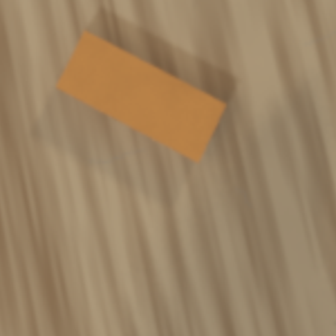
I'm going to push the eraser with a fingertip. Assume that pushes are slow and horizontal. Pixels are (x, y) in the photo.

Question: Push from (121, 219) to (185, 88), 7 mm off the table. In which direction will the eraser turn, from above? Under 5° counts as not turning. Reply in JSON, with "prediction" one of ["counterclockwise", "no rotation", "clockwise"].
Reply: {"prediction": "counterclockwise"}
